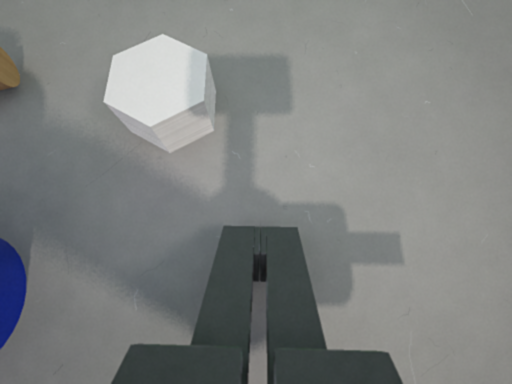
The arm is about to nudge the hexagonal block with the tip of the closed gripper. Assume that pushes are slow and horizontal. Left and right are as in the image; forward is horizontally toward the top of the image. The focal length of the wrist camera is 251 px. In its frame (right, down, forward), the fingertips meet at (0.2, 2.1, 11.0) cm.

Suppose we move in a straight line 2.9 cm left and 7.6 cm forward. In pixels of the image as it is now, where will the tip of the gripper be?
(205, 93)

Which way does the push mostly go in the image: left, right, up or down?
up

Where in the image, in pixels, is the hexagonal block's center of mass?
(166, 95)

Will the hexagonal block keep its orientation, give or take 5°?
No.
